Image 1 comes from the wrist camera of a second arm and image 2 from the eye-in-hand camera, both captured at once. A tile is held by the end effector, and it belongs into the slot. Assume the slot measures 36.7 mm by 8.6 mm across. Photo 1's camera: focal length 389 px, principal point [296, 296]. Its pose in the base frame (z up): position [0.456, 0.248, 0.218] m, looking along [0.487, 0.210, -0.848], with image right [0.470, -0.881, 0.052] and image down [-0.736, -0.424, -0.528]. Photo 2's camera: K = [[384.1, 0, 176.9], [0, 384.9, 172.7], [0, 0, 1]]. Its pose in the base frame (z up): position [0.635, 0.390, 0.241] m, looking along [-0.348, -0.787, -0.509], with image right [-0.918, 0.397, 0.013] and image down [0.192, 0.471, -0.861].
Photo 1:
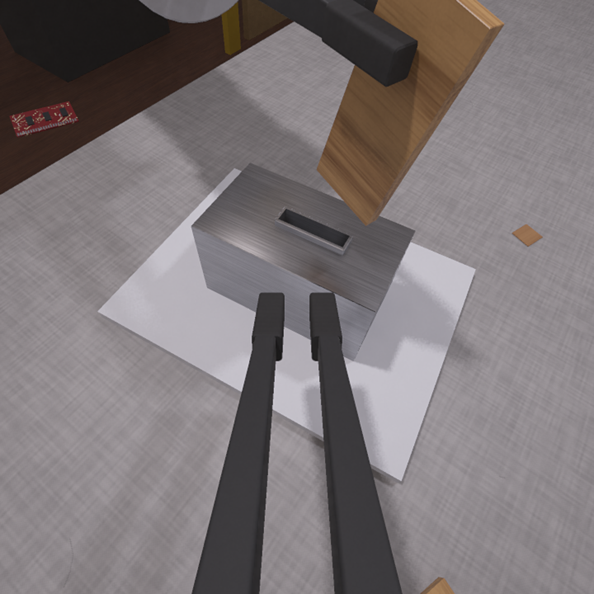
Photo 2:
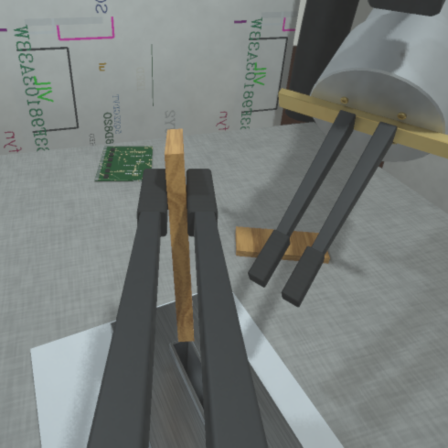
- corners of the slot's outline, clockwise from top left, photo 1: [286, 208], [349, 235], [342, 247], [278, 219]
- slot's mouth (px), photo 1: [313, 227]
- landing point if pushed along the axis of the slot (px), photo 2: [184, 351]
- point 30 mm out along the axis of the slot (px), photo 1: [319, 181]
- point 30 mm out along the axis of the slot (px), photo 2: [199, 331]
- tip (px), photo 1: [345, 194]
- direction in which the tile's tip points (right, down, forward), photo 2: [0.06, 0.94, 0.35]

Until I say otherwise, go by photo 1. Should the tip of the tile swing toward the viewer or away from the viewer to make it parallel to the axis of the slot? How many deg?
4° toward
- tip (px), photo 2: [185, 312]

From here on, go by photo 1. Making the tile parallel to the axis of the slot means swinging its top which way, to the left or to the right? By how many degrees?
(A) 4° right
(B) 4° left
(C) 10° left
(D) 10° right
C

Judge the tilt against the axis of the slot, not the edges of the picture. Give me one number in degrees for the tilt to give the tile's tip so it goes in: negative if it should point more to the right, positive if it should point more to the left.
-10°
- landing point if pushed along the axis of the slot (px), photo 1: [336, 236]
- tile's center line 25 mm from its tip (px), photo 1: [367, 151]
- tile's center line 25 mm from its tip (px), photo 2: [182, 266]
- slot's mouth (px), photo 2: [196, 373]

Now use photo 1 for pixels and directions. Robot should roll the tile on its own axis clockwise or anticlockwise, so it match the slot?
anticlockwise

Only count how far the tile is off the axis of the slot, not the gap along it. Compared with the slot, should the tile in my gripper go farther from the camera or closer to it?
It should go farther from the camera.

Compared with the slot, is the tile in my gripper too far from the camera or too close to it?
It's too close to the camera.
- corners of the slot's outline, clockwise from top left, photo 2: [172, 344], [188, 338], [224, 407], [206, 415]

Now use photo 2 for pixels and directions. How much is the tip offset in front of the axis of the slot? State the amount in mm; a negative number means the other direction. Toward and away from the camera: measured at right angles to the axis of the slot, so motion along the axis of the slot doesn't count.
-11

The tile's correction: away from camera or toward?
Toward the camera.

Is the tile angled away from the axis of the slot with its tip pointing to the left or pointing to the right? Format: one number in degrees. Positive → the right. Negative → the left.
+5

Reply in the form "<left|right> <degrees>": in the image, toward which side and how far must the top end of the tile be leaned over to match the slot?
right 5
